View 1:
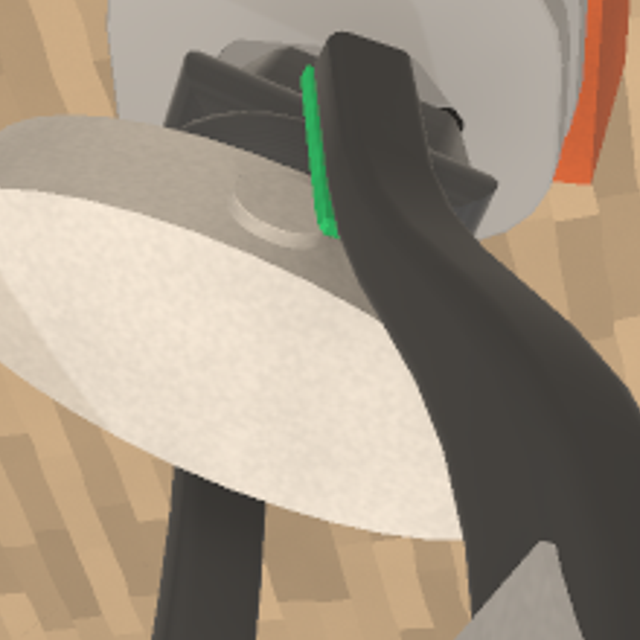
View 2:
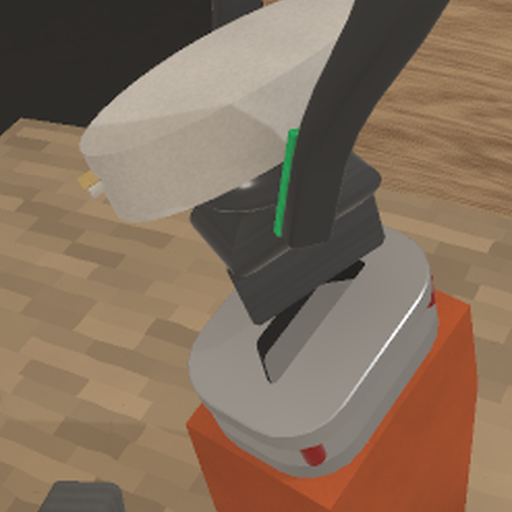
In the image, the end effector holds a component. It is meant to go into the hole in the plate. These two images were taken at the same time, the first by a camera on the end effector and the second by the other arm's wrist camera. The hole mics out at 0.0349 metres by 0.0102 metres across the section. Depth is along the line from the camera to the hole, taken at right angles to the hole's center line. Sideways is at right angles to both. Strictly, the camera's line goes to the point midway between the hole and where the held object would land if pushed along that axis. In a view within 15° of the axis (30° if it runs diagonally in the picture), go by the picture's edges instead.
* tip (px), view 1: (358, 110)
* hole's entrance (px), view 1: (321, 84)
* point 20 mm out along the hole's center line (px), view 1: (269, 163)
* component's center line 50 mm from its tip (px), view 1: (232, 331)
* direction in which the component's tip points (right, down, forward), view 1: [0.29, -0.45, 0.84]
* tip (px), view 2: (312, 273)
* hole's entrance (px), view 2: (303, 312)
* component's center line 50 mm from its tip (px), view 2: (240, 85)
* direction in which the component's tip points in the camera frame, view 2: [0.18, 0.50, 0.85]
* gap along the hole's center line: 6.5 mm
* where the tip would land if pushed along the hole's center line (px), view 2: (318, 290)
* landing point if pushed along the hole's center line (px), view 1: (372, 86)
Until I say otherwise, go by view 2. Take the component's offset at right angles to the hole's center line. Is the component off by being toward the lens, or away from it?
Away from the lens, 4.2 mm.
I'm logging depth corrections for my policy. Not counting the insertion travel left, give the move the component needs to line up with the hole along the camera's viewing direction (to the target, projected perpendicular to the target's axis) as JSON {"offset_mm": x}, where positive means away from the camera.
{"offset_mm": -4.2}
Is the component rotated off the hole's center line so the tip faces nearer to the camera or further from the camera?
nearer
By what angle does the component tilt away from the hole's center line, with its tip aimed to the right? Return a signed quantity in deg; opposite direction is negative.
0
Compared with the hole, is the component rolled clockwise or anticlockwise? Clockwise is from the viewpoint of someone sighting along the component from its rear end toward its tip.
clockwise
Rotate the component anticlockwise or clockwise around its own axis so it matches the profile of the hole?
anticlockwise
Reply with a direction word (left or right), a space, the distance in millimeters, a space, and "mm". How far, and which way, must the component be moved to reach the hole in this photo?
left 4.8 mm
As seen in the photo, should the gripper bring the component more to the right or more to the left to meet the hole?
It should bring it more to the left.
